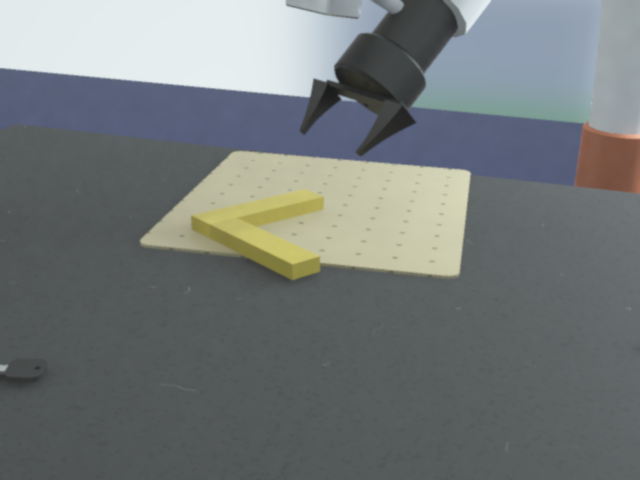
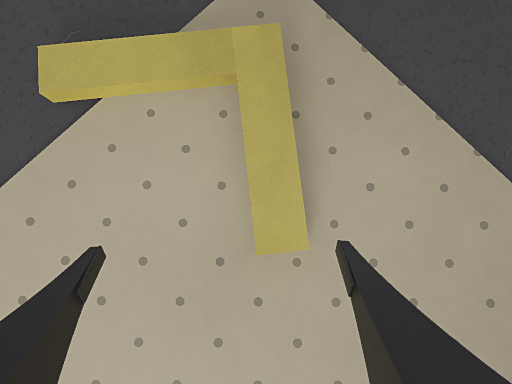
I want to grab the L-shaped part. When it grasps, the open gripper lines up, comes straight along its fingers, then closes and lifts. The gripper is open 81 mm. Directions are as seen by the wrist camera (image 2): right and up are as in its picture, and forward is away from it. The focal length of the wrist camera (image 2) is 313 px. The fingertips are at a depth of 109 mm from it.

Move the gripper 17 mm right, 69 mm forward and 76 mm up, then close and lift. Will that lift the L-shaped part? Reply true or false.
true

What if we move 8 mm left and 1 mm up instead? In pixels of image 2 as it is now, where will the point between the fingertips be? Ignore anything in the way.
[198, 245]

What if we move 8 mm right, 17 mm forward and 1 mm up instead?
[245, 238]
